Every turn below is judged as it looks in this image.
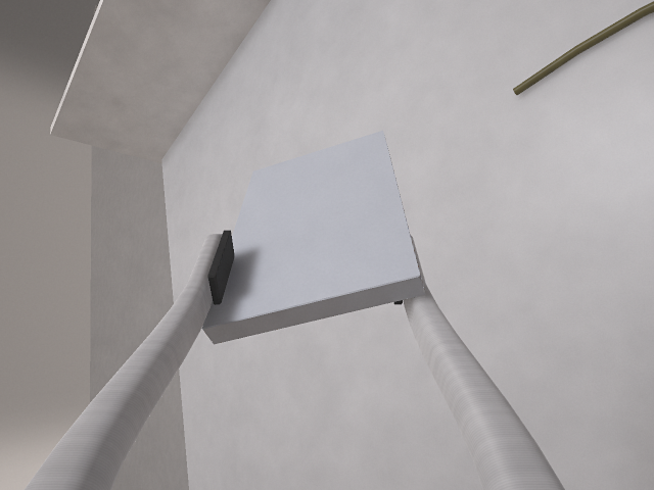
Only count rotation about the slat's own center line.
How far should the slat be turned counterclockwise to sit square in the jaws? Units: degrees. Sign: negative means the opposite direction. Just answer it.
-19
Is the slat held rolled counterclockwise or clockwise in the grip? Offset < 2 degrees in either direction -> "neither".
counterclockwise
